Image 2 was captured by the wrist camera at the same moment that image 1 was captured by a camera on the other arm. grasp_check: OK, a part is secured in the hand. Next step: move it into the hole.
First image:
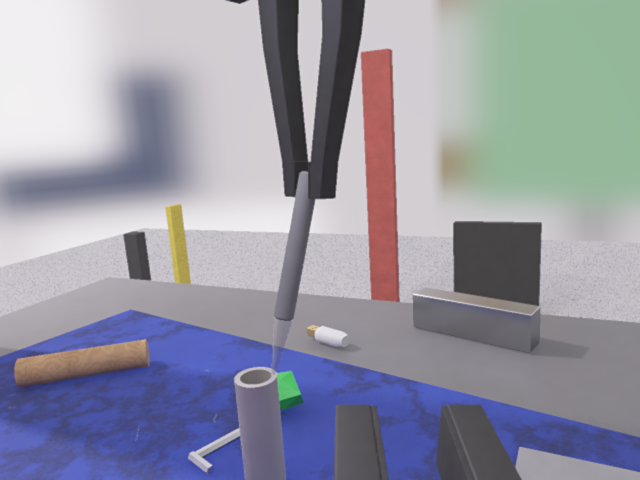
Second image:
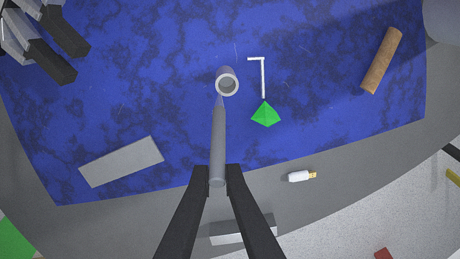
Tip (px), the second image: (219, 91)
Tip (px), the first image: (273, 374)

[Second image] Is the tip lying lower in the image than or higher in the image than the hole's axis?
Lower
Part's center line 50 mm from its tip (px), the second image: (218, 127)
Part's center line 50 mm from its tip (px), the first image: (291, 273)
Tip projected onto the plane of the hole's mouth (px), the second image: (219, 91)
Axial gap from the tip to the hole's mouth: 1 mm
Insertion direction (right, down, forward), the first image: [0.06, 0.97, 0.21]
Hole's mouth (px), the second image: (227, 85)
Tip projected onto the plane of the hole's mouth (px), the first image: (273, 376)

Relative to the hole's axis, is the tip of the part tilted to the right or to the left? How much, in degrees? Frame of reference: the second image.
Right, 2 degrees

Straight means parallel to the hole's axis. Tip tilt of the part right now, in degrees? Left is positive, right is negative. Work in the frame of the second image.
-2°
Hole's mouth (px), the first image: (255, 376)

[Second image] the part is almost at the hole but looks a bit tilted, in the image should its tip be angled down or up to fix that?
its tip should be angled down.

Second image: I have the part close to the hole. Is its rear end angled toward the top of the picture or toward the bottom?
Bottom
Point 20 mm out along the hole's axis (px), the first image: (252, 338)
